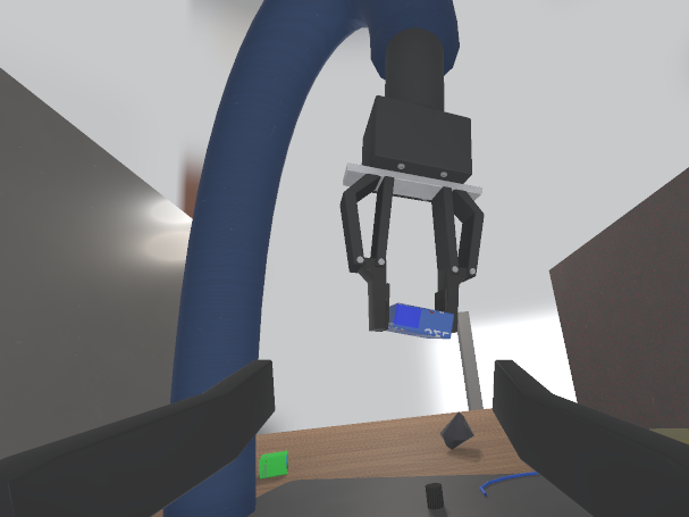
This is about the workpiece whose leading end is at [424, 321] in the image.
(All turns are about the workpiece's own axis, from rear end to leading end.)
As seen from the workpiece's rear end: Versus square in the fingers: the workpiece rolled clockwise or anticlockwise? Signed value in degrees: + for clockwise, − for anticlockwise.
-8
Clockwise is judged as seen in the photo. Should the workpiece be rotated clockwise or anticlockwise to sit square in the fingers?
Anticlockwise
